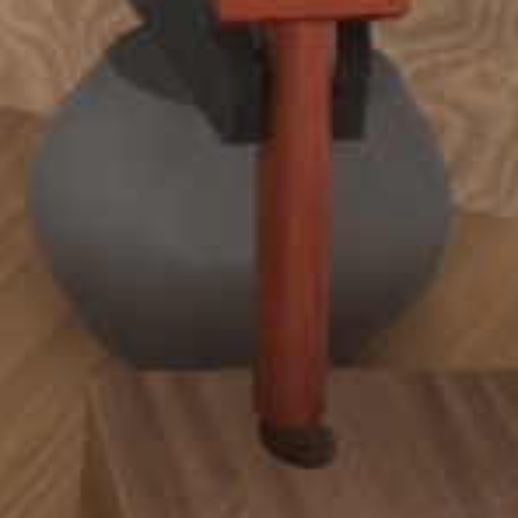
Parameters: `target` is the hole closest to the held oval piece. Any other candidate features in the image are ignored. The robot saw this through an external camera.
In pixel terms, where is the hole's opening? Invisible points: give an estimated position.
(297, 436)
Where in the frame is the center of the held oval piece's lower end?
(288, 405)
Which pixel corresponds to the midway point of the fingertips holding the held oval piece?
(298, 112)
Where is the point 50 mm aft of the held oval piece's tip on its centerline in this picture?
(296, 53)
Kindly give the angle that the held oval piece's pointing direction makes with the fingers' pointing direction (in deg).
73°
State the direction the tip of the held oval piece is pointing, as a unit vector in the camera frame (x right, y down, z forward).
[0.02, 0.91, 0.41]
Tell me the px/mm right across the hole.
7.0
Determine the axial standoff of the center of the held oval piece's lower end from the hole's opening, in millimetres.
5.2 mm
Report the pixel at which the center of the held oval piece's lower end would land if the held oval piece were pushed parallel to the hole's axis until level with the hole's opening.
(284, 437)
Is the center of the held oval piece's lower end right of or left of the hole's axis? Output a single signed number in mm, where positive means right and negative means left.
-1.9
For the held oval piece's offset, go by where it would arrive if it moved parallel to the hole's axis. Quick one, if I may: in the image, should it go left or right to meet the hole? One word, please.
right
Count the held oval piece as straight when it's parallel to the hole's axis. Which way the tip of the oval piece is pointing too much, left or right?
It points too much to the right.
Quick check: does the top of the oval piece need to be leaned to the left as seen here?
No.
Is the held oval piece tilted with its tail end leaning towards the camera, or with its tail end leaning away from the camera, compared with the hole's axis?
away
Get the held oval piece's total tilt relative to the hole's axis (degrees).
9°
